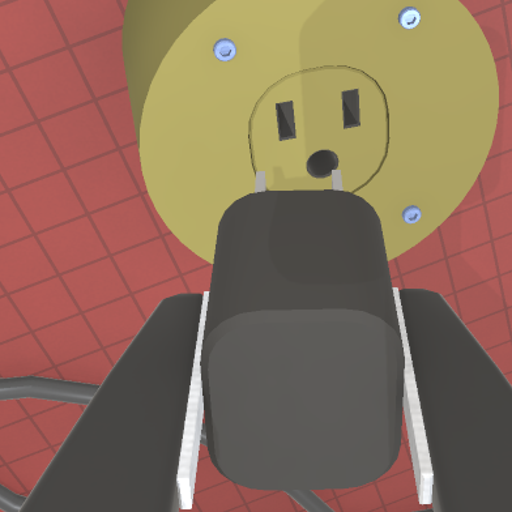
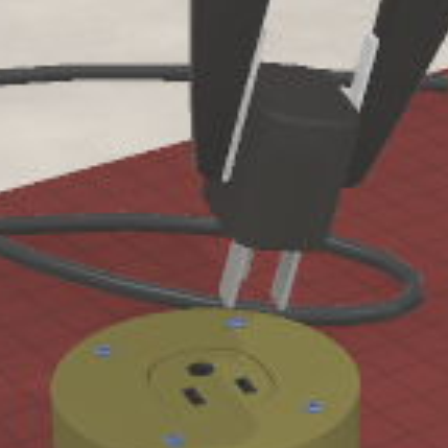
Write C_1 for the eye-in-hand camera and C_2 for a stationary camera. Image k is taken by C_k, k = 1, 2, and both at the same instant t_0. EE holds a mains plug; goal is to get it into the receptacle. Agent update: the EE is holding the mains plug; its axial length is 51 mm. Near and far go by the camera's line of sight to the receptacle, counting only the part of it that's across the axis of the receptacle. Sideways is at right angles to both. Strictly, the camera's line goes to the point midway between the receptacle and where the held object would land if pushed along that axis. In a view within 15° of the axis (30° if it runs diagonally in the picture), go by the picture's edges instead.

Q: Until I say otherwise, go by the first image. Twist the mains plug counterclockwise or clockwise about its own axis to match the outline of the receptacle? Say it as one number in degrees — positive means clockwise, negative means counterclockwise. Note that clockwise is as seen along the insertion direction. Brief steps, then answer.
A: Across its leading end, its midline runs from x=258, y=213 to x=340, y=211
Matched to the receptacle, that would run from x=258, y=216 to x=340, y=209
So it's rolled about 4° clockwise
Answer: -4

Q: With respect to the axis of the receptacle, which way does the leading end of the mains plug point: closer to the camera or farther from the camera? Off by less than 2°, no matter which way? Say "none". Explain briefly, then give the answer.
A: Leading end at x=299, y=212
50 mm back along its center line: x=303, y=405
If it were straight, that would be at x=386, y=426
The difference has a component of 45.0 px closer to the camera
At about 5.31 px/mm, that's 45.0 / 5.31 = 8.5 mm
Its back end leans asin(8.5 / 50) = 10° that way, so its leading end points farther from the camera
Answer: Farther

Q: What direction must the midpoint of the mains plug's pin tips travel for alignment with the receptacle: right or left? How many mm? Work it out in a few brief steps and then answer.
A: Leading end at x=299, y=212, receptacle at x=320, y=138
Gap along the axis ≈ 21.0 mm
Pushed straight in, it lands at x=274, y=152
Its miss has a component of 47.5 px left
Scale that way ≈ 5.22 px/mm
Offset = 47.5 / 5.22 = 9.1 mm
Answer: Right, 9.1 mm

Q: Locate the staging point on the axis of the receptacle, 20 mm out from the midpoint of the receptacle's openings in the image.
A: x=348, y=193

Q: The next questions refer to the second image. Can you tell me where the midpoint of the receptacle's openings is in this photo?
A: x=210, y=380

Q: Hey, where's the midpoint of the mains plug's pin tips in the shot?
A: x=244, y=290

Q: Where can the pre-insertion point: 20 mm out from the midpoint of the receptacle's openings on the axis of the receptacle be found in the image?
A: x=209, y=304

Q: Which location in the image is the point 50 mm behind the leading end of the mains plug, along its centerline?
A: x=296, y=94

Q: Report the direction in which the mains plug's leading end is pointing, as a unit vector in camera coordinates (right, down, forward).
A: [-0.27, 0.84, 0.47]

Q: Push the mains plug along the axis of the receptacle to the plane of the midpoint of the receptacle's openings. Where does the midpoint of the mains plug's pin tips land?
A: x=245, y=370
